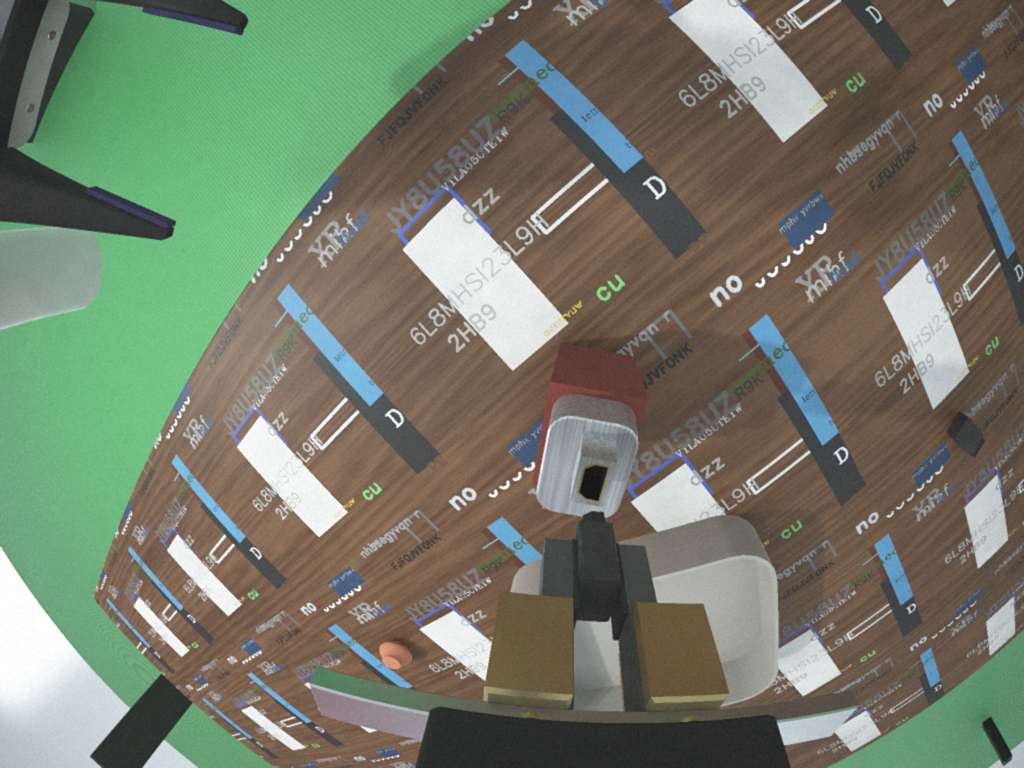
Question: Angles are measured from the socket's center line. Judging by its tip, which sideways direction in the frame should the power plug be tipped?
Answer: Right

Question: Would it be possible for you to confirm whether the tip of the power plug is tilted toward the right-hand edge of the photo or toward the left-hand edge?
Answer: It is tilted toward the left-hand edge.

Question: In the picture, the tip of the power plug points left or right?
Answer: left

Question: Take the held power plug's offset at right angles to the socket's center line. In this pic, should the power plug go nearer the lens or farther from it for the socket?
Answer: Nearer

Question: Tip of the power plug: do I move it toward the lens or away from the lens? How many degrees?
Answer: Toward the lens, 5.2°

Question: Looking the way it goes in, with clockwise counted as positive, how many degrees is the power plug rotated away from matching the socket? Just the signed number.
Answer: -3.2

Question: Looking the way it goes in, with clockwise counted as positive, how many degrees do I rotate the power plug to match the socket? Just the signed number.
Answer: +3.2
